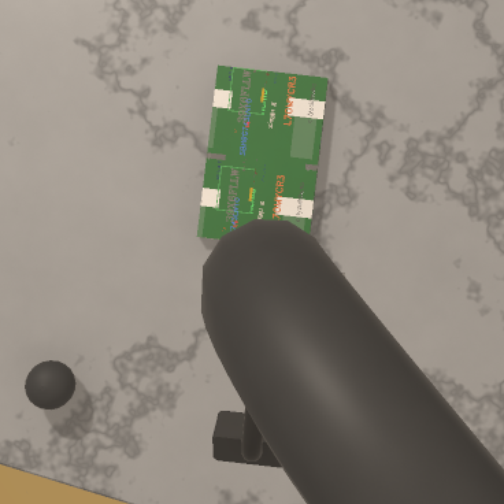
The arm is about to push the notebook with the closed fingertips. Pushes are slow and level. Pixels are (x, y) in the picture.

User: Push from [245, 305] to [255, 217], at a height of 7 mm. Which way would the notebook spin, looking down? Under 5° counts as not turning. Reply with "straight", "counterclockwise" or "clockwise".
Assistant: straight
